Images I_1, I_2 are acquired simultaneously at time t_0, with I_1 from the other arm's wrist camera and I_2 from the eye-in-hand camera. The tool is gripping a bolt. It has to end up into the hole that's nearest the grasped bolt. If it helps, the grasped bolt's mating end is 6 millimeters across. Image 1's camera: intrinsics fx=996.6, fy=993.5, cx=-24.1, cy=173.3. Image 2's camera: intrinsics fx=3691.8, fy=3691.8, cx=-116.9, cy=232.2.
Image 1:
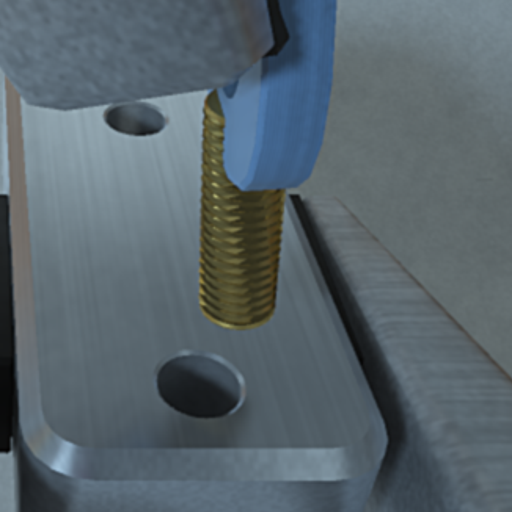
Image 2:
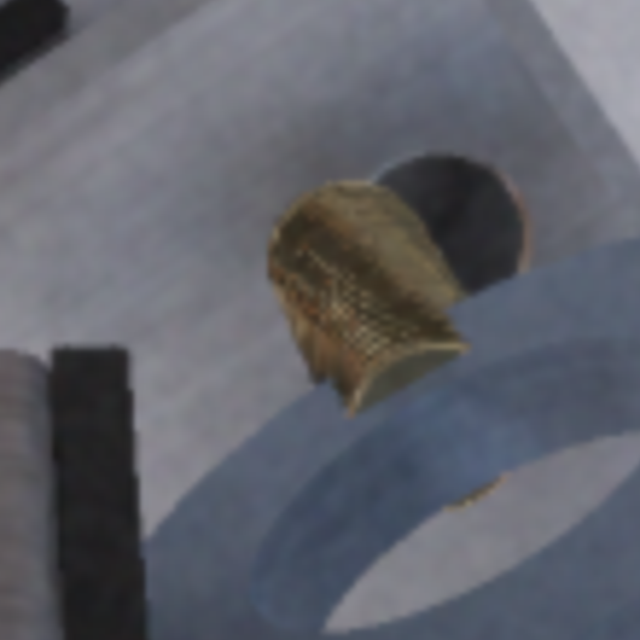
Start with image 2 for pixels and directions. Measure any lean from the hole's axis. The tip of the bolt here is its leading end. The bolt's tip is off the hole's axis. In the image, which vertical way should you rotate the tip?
Down
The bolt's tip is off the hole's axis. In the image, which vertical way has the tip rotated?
Up
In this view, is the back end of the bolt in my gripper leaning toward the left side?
No
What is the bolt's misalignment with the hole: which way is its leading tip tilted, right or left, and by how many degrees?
Left, 2 degrees
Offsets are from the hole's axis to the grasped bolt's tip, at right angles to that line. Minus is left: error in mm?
-4.2 mm
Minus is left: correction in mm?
4.2 mm
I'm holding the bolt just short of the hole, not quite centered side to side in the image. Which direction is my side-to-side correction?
Rightward.
